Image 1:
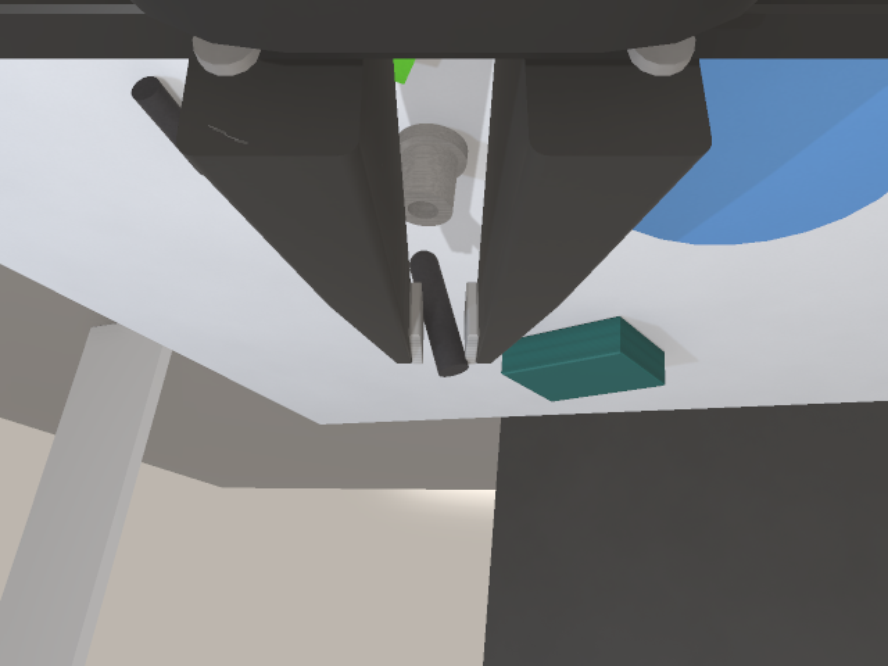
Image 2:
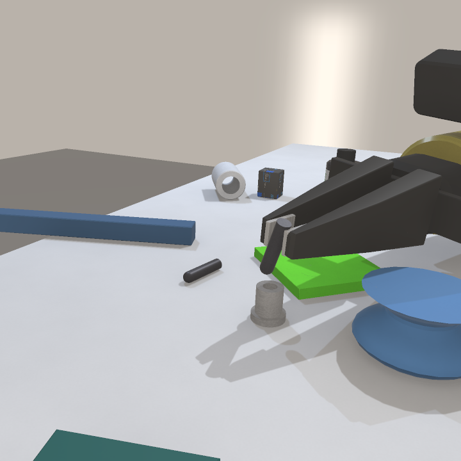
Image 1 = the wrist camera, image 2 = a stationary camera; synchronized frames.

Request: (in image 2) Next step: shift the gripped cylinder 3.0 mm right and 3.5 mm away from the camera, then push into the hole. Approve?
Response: Not yet. Swing the gripped cylinder's back end 13.6 degrees left and 15.4 degrees away from the camera, pivoting on its tip. Then make that move, and push it straight in.
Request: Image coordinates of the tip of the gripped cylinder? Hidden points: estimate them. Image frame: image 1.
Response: (420, 252)
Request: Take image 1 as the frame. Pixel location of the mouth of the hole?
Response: (423, 210)
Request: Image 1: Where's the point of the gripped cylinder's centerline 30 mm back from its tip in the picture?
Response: (453, 369)
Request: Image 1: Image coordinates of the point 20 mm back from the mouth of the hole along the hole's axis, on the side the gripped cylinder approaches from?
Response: (412, 286)
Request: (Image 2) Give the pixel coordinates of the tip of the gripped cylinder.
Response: (264, 272)
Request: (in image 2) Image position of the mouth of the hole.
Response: (270, 286)
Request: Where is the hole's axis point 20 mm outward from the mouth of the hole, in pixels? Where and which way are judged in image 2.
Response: (272, 248)
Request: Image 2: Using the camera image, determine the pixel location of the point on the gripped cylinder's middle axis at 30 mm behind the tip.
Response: (284, 223)
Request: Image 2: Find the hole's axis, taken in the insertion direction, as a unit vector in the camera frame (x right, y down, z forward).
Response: [-0.04, 0.95, 0.32]
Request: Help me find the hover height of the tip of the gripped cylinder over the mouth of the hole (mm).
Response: 8.8 mm
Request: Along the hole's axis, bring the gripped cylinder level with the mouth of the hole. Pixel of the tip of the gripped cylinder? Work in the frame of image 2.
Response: (263, 288)
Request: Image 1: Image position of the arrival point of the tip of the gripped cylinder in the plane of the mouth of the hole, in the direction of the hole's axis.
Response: (424, 221)
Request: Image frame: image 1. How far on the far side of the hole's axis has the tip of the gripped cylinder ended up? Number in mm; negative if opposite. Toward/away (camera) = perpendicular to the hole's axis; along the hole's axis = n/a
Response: 4.6
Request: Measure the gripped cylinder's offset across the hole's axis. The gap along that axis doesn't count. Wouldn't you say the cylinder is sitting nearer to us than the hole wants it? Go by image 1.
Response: No
